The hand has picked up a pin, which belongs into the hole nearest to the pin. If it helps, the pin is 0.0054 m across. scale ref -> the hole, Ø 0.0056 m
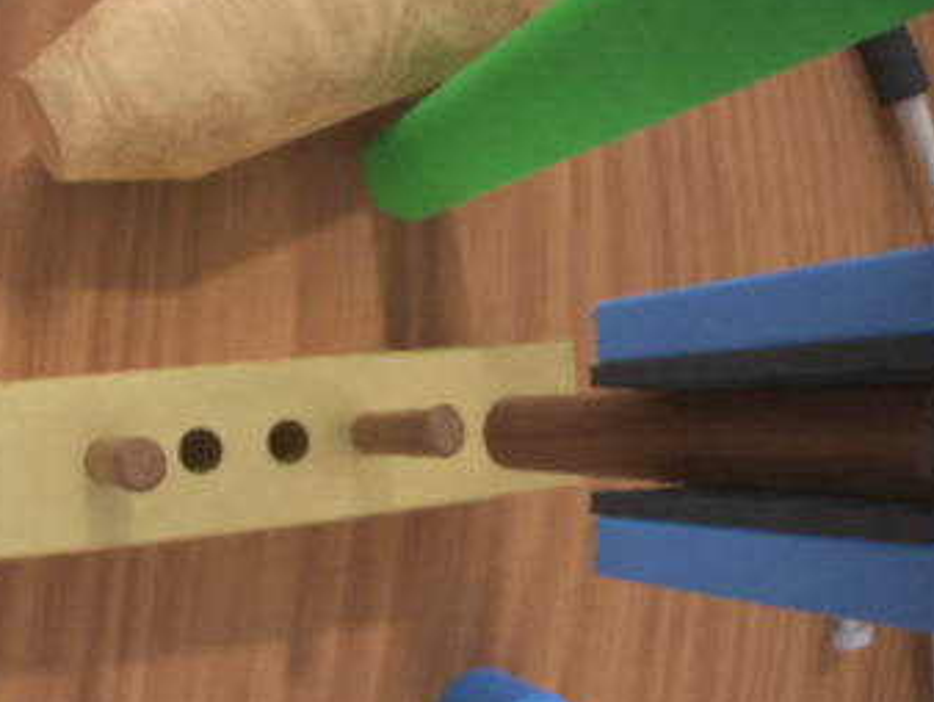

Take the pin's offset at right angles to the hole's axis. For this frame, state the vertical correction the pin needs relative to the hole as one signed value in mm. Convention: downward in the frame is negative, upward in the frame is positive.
-0.8 mm
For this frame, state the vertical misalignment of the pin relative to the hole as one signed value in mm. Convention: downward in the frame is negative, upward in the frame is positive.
+0.8 mm
